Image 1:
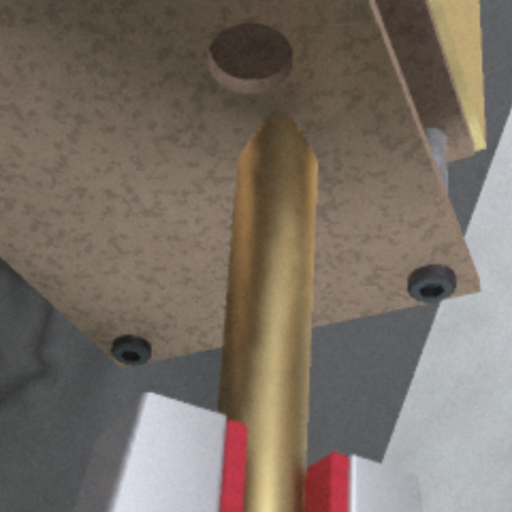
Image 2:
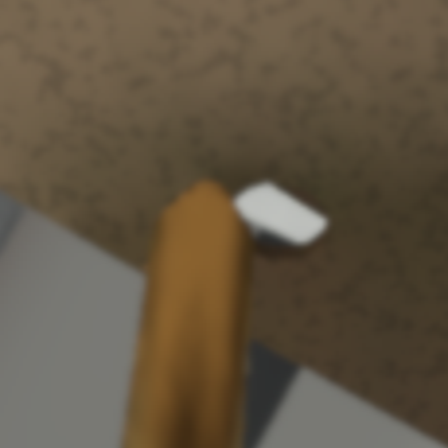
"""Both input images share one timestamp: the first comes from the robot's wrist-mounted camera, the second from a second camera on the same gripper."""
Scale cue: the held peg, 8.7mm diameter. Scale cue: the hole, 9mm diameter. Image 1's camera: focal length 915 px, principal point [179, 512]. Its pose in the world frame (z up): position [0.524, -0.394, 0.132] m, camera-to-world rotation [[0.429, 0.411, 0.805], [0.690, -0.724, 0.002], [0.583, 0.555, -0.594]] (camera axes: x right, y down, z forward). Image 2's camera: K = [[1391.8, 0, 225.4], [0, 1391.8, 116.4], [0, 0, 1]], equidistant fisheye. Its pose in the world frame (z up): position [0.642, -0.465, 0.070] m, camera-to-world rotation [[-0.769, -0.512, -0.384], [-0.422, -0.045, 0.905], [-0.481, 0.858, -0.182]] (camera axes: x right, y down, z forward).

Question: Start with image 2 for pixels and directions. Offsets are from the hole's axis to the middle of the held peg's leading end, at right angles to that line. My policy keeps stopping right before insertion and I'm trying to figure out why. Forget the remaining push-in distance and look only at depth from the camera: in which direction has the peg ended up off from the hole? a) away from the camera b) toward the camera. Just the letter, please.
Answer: b
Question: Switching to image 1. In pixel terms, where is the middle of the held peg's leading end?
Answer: [279, 129]
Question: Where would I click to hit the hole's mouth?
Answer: [250, 60]
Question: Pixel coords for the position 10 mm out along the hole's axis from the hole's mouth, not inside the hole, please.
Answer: [244, 134]
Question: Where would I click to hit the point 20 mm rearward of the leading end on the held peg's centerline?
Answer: [270, 280]
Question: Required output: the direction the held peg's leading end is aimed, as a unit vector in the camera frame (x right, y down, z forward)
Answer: [0.09, -0.93, 0.36]
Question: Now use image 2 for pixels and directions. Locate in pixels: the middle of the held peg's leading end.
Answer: [207, 200]
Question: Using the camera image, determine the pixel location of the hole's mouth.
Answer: [278, 222]
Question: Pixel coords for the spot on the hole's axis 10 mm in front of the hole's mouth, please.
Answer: [275, 299]
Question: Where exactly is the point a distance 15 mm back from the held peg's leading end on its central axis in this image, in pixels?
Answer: [194, 320]
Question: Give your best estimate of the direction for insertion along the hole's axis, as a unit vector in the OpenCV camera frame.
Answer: [0.06, -0.59, 0.81]
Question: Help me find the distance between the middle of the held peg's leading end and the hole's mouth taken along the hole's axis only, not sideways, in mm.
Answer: 2.6
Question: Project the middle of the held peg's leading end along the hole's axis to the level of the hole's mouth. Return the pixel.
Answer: [209, 181]
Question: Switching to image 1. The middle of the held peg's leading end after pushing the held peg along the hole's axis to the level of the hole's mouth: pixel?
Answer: [280, 111]
